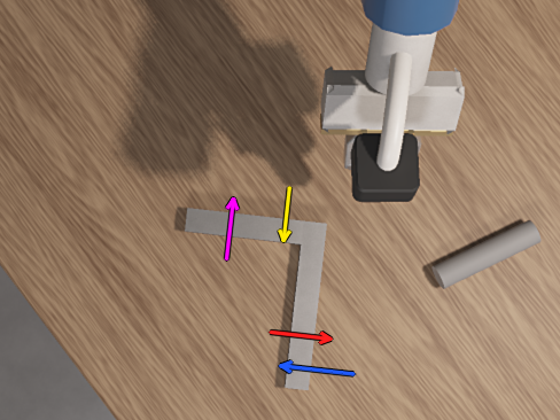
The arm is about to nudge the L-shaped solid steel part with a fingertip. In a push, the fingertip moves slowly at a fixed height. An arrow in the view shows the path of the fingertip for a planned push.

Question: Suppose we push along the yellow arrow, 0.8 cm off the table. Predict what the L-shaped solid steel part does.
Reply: It slides along with almost no turn.
